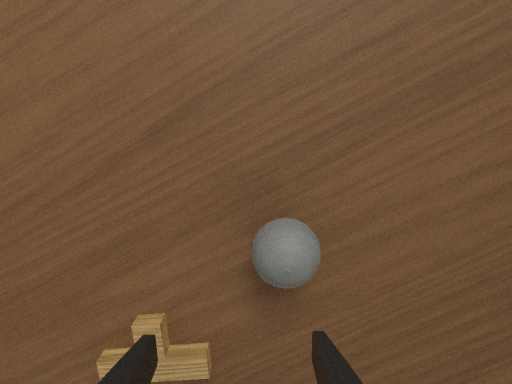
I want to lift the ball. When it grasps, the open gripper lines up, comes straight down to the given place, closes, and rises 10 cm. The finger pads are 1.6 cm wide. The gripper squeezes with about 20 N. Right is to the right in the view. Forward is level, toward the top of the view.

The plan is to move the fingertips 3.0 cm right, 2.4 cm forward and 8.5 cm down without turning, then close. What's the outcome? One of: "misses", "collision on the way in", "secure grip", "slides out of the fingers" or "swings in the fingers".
slides out of the fingers

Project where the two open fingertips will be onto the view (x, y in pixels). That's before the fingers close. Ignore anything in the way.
(236, 227) and (332, 225)

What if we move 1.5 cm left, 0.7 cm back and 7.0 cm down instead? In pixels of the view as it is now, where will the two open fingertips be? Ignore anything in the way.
(169, 278) and (269, 276)

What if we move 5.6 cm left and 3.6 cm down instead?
(76, 299) and (197, 297)

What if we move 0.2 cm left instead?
(151, 347) and (307, 344)
